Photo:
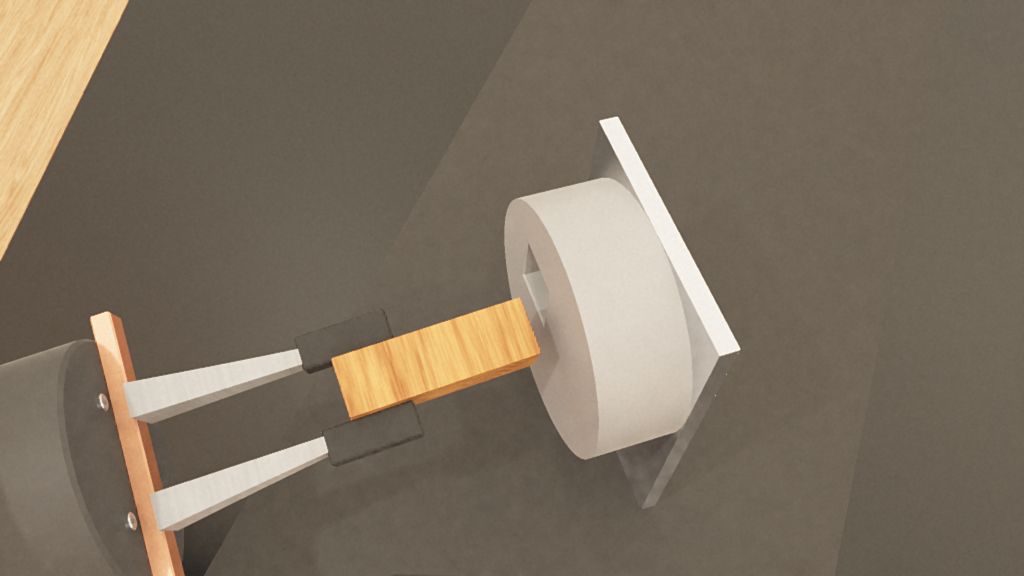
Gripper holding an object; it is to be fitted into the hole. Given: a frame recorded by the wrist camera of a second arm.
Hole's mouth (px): [535, 283]
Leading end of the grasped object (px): [527, 331]
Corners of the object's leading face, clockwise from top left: [520, 297], [541, 352], [533, 364], [513, 312]
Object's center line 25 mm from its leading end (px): [449, 357]
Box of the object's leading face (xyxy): [513, 297, 541, 364]
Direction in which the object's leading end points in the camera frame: [0.93, -0.30, 0.20]
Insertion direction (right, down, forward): [0.95, -0.25, 0.21]
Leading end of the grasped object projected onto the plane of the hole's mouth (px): [552, 324]
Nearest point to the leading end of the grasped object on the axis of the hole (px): [510, 289]

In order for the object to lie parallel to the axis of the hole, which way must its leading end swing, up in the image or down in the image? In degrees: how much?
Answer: Down, 3°

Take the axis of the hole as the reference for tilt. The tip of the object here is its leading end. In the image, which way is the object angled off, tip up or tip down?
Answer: Tip up

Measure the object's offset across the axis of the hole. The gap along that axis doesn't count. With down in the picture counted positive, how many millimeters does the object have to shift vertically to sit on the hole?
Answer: -14 mm

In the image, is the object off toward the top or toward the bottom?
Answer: Bottom

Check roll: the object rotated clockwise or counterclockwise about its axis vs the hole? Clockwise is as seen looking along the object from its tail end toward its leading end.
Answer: Clockwise

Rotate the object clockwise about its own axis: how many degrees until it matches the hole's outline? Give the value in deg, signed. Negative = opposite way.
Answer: -16

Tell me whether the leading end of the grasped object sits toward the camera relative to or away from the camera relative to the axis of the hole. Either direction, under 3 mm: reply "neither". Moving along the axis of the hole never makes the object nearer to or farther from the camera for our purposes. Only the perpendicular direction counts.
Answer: Toward

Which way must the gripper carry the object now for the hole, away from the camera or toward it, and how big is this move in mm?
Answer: Away from the camera, 8 mm.

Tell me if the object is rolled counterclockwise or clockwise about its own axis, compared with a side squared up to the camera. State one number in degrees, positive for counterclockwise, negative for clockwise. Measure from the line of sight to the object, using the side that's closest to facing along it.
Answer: 10
